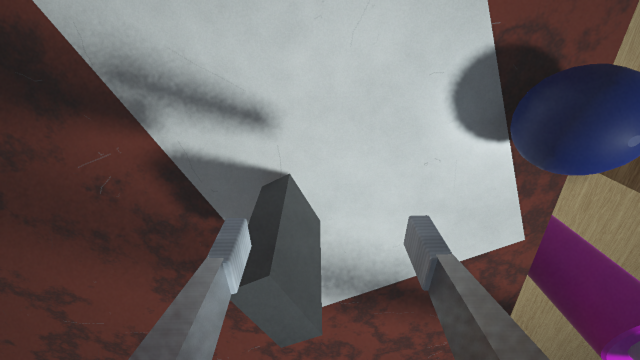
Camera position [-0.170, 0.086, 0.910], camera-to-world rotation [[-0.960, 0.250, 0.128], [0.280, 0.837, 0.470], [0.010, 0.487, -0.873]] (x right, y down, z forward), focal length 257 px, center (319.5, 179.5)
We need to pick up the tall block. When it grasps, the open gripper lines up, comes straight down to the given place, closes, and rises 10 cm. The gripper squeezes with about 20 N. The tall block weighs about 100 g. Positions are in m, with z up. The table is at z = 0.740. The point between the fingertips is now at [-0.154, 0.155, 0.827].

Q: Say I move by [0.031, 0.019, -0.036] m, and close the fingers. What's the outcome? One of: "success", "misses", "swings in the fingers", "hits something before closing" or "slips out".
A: success

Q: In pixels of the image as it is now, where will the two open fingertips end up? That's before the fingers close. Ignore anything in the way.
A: [227, 228] and [337, 226]

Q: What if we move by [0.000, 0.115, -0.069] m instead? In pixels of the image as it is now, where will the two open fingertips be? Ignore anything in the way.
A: [322, 278] and [398, 277]

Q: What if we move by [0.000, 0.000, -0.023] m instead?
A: [259, 202] and [391, 200]

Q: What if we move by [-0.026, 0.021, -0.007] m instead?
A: [322, 243] and [462, 240]

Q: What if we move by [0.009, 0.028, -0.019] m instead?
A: [263, 252] and [384, 250]

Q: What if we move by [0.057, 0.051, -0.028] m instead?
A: [208, 283] and [311, 281]

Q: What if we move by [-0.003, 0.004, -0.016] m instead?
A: [267, 215] and [403, 213]

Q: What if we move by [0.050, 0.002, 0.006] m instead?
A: [138, 270] and [291, 268]

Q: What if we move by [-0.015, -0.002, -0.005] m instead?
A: [282, 212] and [436, 210]
